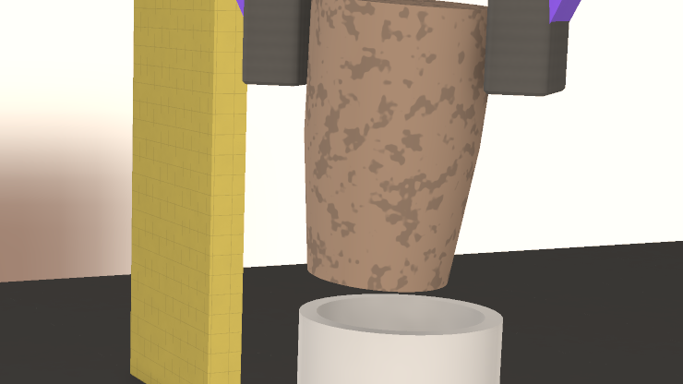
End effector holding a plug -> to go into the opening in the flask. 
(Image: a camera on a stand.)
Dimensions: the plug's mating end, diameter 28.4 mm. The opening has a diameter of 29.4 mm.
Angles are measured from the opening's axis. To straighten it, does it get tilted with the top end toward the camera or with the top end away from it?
Top away
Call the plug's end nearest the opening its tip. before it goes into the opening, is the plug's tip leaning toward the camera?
no
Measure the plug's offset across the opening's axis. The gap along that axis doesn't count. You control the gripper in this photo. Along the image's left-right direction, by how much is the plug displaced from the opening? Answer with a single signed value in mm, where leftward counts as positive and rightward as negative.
+4.2 mm
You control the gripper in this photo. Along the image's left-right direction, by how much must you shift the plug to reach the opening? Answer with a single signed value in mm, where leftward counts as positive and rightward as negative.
-4.2 mm
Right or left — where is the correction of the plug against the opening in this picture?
Right
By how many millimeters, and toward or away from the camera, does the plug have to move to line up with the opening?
13.8 mm away from the camera.
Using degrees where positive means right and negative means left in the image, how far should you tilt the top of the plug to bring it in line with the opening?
-3.8°
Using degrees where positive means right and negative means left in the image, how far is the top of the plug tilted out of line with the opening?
3.8°
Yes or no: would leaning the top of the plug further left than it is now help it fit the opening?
yes
